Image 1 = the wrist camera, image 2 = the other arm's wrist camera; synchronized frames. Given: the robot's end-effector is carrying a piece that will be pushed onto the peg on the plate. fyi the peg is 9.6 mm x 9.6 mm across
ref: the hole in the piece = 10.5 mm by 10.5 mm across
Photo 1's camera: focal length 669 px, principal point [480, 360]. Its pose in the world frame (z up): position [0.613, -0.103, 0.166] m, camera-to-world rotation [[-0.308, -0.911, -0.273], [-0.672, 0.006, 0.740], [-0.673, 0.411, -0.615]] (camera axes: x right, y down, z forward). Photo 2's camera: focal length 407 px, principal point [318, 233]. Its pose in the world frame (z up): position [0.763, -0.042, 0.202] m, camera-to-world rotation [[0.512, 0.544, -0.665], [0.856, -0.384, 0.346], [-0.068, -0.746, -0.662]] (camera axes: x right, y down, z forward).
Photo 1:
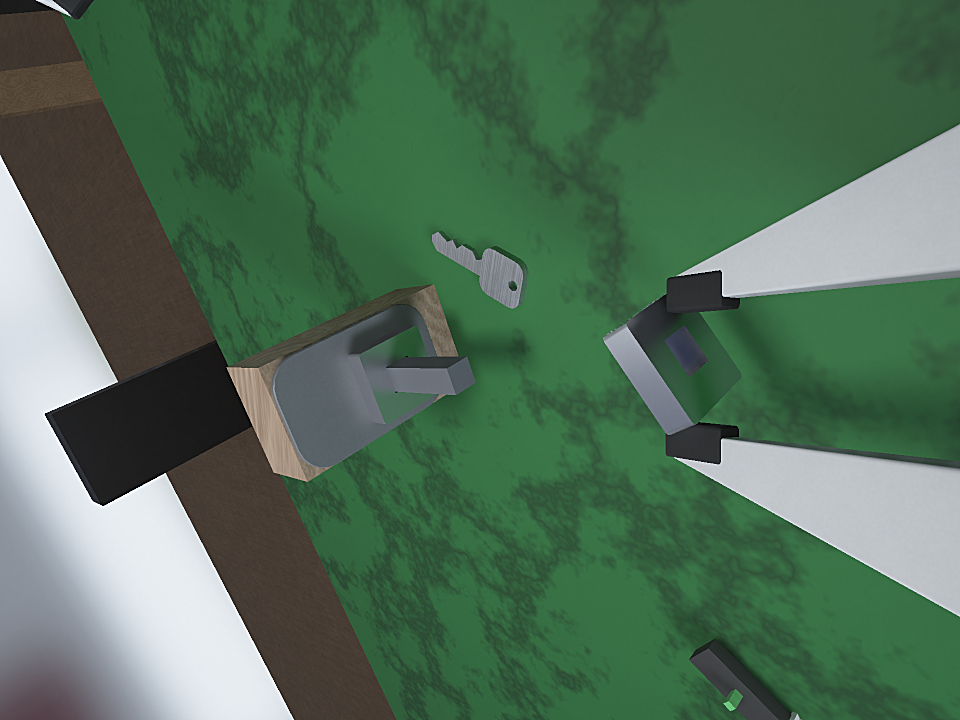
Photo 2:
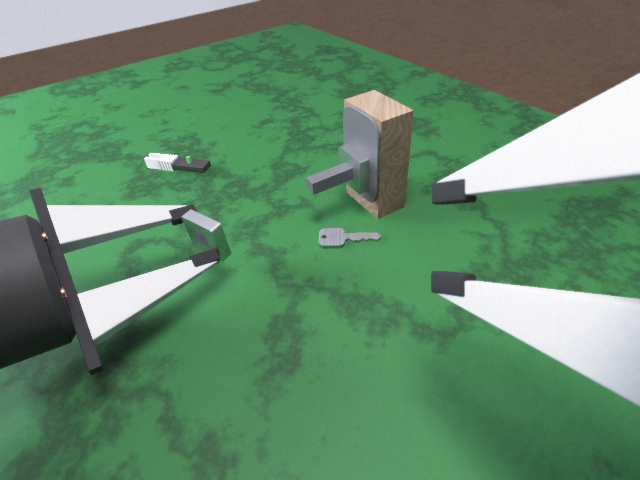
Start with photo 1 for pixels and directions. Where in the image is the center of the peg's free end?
[461, 375]

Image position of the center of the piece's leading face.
[661, 364]

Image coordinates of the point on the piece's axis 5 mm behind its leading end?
[676, 356]

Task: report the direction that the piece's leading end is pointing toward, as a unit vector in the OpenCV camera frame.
[-0.53, 0.40, 0.75]

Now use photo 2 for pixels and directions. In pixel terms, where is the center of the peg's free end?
[309, 186]

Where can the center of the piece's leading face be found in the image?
[211, 231]

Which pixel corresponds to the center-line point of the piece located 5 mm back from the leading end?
[205, 236]

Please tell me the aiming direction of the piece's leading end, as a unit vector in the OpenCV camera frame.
[0.57, -0.61, 0.55]

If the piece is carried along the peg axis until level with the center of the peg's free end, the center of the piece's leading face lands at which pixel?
[312, 191]

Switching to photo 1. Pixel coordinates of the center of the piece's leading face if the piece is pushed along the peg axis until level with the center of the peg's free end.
[463, 363]

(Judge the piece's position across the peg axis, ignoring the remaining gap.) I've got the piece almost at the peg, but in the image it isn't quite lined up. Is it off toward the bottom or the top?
top

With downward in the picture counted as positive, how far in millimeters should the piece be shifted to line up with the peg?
+4.1 mm

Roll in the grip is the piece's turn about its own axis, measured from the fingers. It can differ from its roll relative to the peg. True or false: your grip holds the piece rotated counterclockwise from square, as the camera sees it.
True

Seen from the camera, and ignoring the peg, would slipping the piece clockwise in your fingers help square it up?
Yes

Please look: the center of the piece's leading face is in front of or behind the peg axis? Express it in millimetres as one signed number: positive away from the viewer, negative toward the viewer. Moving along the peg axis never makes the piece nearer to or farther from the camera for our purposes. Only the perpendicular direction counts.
0.7

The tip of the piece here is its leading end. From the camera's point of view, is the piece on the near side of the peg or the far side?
The far side.

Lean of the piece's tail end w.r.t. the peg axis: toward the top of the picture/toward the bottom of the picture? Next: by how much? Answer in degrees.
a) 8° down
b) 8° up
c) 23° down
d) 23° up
d

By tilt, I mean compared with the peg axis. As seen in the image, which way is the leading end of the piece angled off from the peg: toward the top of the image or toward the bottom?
bottom

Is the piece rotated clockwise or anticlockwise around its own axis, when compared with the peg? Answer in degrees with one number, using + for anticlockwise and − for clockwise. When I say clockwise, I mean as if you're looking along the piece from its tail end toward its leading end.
-1

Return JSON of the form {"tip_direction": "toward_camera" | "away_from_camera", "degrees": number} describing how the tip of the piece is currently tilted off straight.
{"tip_direction": "away_from_camera", "degrees": 8}

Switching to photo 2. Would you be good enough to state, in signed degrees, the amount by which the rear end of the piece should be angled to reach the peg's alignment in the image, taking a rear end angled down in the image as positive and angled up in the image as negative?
-17°
